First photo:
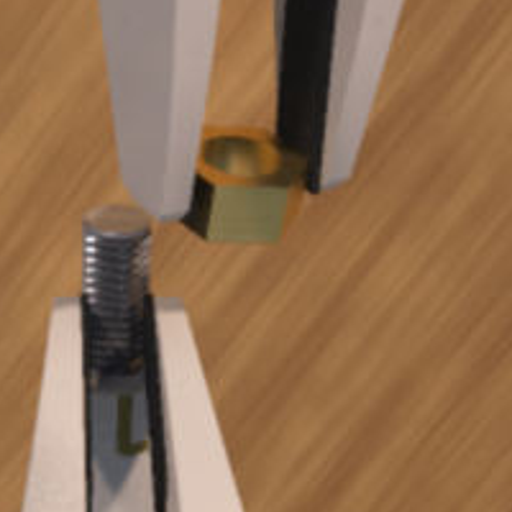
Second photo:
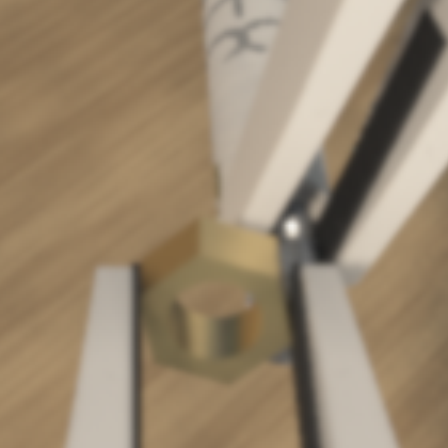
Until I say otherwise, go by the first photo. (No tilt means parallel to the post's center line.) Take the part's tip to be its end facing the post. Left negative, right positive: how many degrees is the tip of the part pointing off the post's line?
-5°
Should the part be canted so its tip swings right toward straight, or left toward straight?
Right
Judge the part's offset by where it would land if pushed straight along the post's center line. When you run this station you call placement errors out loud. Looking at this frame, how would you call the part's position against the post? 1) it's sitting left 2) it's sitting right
2
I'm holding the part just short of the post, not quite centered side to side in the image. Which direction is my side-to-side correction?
Leftward.
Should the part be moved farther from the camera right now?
Yes
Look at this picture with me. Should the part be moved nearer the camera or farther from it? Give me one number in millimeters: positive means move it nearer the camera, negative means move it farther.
-6 mm
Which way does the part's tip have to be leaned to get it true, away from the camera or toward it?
Toward
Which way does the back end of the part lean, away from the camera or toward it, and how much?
Toward the camera, 3 degrees.
